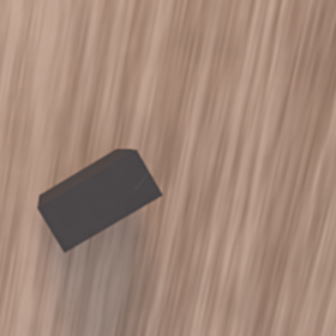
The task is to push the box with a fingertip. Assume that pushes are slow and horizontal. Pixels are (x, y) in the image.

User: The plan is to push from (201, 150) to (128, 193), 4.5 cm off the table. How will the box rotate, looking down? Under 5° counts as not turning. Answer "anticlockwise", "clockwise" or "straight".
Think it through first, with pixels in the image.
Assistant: In the image, it goes mostly left.
The center of mass is at (93, 195).
The push's line passes below the center of mass.
Pushing left, below the center of mass, turns it clockwise.
Answer: clockwise
